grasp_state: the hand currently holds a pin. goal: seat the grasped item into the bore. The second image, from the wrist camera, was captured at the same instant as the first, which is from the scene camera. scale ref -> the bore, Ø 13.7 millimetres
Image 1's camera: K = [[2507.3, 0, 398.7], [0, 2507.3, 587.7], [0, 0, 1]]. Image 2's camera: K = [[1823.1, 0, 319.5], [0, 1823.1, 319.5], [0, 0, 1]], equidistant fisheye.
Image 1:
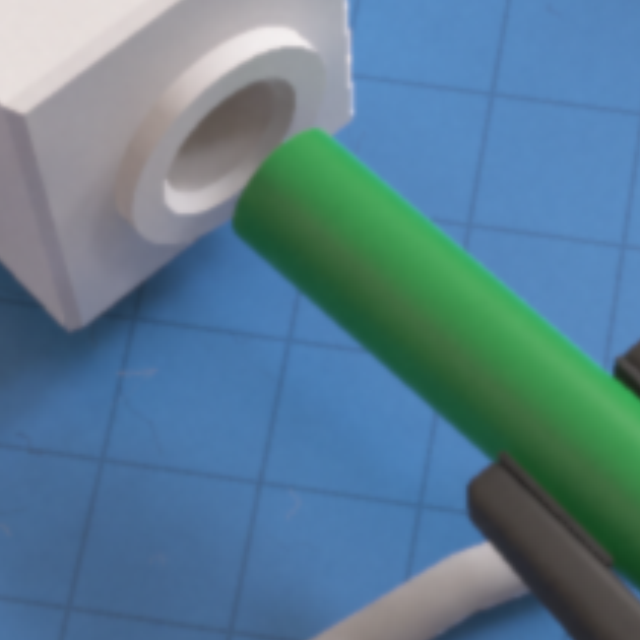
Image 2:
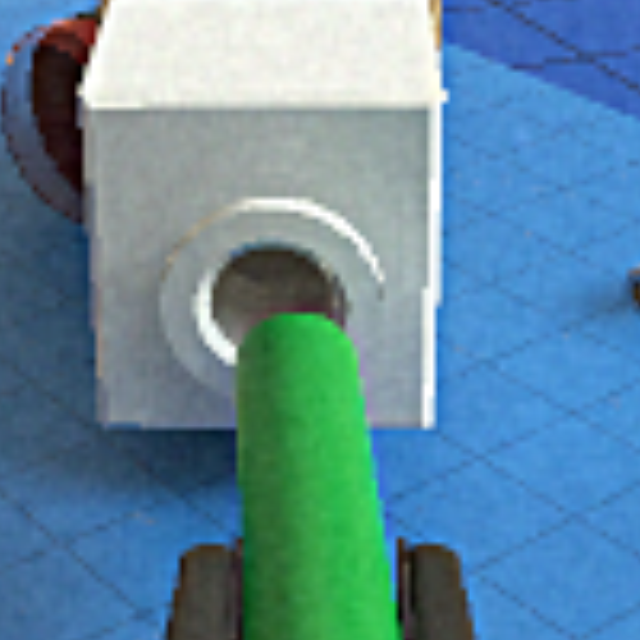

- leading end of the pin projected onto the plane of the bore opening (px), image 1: [255, 158]
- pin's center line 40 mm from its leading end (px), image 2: [317, 590]
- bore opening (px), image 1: [230, 146]
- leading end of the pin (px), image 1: [281, 184]
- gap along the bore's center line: 3.9 mm
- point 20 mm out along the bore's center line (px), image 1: [369, 283]
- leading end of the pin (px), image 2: [295, 366]
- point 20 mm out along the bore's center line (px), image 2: [267, 404]
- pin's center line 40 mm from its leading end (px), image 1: [581, 445]
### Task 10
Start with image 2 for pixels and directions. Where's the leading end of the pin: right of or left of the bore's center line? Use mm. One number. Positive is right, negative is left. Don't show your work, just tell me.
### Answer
2.8
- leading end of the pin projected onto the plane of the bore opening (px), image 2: [296, 348]
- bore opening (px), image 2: [271, 309]
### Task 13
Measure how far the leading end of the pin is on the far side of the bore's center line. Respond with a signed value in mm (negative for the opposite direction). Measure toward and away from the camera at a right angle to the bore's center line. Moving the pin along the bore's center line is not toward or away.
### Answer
4.8
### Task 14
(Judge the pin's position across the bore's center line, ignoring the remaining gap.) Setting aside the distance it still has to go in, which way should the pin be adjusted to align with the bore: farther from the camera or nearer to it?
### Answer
Nearer
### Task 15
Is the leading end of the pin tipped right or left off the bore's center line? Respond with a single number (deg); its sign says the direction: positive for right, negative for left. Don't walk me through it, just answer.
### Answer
-3
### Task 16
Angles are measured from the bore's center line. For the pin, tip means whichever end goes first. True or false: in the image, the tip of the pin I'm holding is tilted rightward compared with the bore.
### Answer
False
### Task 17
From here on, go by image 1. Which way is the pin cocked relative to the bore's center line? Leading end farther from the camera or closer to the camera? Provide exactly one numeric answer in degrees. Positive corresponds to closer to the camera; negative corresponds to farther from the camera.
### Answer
1
